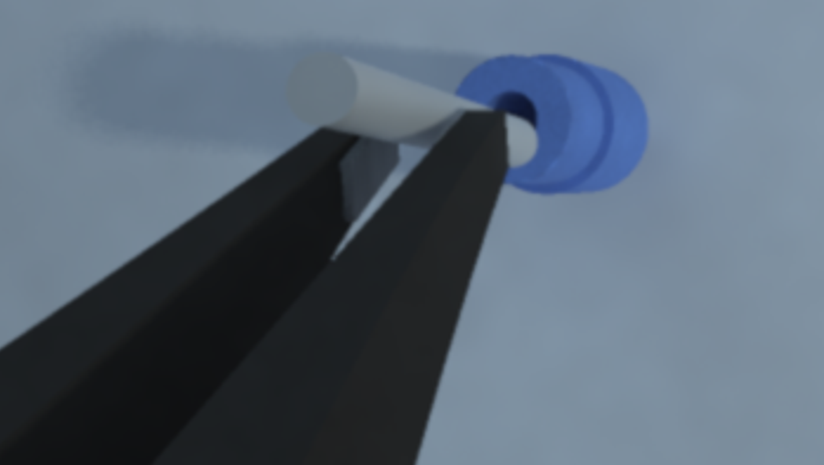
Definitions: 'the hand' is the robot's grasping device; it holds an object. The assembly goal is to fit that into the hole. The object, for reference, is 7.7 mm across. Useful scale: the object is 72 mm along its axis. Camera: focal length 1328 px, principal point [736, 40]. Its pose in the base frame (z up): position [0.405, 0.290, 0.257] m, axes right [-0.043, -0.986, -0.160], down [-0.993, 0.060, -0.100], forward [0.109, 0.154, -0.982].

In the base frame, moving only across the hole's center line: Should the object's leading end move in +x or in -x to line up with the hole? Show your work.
Move down in the image ≈ -3.8 mm, along [-0.99, 0.15, 0.00]
Move away from the camera ≈ 10.9 mm, along [0.15, 0.99, 0.00]
x: -3.8 × -0.99 + 10.9 × 0.15 = 5.4 mm
Answer: +x
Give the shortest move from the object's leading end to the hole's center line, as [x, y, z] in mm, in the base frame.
[5.3, 10.2, 0.0]
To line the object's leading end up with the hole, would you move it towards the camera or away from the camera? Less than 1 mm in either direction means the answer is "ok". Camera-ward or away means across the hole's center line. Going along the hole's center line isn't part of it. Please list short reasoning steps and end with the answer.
Tip at [513, 142], hole at [510, 119]
Gap along the axis ≈ 28.8 mm
Pushed straight in, it lands at [566, 146]
Its miss has a component of 58.6 px towards the camera
Scale that way ≈ 5.4 px/mm
Offset = 58.6 / 5.4 = 10.9 mm
Answer: Away
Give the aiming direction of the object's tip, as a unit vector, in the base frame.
[-0.05, 0.05, -1.00]
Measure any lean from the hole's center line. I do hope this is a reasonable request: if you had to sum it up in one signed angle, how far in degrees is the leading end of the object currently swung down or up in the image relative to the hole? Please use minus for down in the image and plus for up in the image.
-3°
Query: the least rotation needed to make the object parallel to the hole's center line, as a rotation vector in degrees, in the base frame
[-3, -3, 0]
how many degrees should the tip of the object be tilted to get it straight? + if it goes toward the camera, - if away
+2°
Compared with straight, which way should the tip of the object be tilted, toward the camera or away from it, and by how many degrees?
Toward the camera, 2°
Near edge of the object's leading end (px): [537, 145]
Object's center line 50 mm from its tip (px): [397, 109]
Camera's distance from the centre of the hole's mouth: 24.2 cm
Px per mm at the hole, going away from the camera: 5.4
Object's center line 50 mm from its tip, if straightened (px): [377, 132]
